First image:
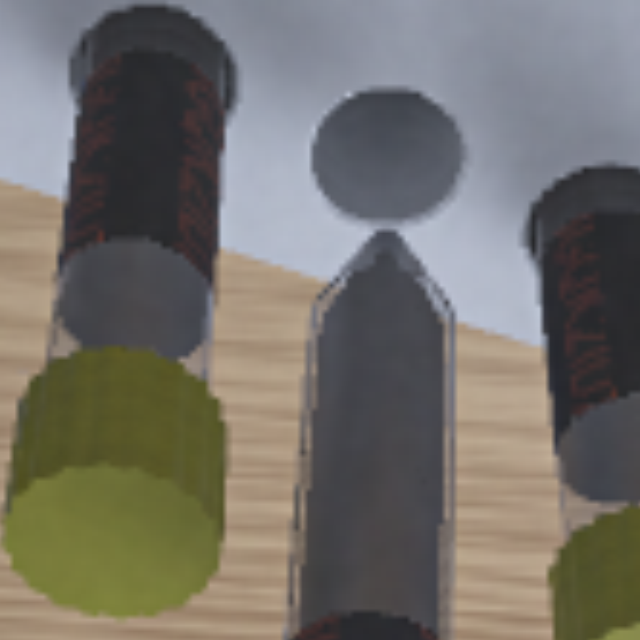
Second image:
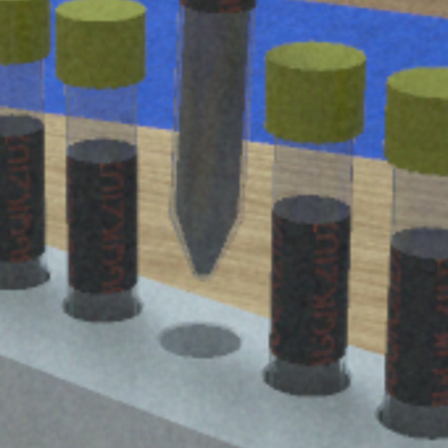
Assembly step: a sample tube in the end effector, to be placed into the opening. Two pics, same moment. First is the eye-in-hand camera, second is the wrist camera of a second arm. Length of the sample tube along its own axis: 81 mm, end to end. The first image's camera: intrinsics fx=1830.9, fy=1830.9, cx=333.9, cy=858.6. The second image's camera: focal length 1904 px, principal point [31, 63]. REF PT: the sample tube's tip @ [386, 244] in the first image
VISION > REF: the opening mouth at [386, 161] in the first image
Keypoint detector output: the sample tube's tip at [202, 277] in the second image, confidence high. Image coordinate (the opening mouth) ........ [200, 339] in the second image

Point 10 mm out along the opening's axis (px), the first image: [389, 247]
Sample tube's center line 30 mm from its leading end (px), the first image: [372, 549]
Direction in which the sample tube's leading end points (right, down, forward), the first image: [0.04, -0.82, 0.57]
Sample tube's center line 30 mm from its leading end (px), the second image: [213, 73]
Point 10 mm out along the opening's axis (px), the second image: [201, 273]
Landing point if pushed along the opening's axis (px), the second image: [202, 338]
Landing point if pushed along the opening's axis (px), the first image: [384, 163]
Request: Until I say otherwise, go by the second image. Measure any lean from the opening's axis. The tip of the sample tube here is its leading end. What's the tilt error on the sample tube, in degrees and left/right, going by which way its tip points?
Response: 2° left
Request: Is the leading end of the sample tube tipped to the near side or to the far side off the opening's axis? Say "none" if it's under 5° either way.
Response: none
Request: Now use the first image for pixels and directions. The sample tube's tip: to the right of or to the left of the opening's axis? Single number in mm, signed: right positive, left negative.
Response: -0.2
